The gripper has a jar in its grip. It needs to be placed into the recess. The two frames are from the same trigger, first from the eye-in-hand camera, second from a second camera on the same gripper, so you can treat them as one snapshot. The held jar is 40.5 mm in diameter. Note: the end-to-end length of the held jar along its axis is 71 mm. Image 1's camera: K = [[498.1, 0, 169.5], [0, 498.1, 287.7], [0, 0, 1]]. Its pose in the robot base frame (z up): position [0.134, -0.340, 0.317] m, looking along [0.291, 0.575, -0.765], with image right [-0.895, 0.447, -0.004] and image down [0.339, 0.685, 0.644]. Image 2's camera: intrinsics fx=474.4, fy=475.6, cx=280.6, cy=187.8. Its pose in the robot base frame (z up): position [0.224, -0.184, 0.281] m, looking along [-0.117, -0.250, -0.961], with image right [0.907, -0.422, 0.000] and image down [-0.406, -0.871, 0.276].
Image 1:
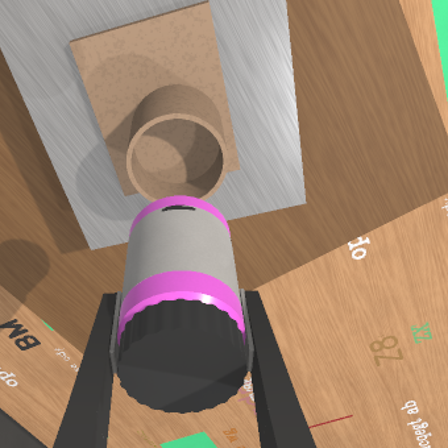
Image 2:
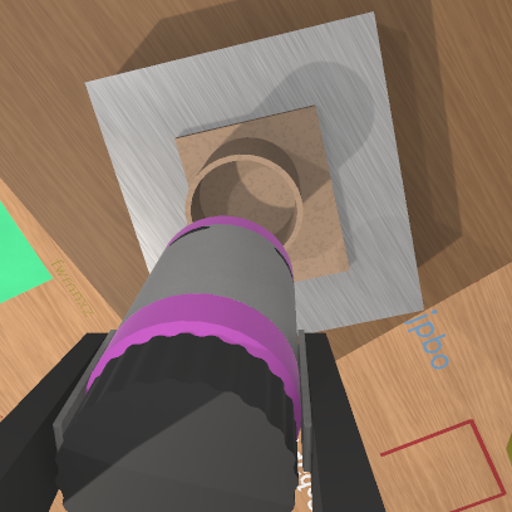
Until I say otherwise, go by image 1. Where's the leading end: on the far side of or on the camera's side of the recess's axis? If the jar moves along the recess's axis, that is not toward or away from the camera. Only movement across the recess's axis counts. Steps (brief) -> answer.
Image 1: leading end at [179, 237], recess at [177, 163]
Image 2: leading end at [226, 276], recess at [244, 212]
Let g be the gap along the axis, d the offset away from image 1's camera, and s the offset to the right in image 1
s ≈ 0.5 mm
In image 1 it looks 28.8 mm out along the axis: 0.44 g + 0.9 d = 28.8
In image 2 it looks 20.1 mm out along the axis: 0.33 g - 0.92 d + 0.22 s = 20.1
Solving: g = 63.4 mm, d = 1.0 mm
Final answer: far side
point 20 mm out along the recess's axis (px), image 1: [177, 183]
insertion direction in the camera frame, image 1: [0.00, -0.64, 0.76]
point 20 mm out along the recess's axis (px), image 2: [240, 229]
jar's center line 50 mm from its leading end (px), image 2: [199, 390]
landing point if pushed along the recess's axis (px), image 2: [242, 209]
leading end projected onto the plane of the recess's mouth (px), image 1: [178, 165]
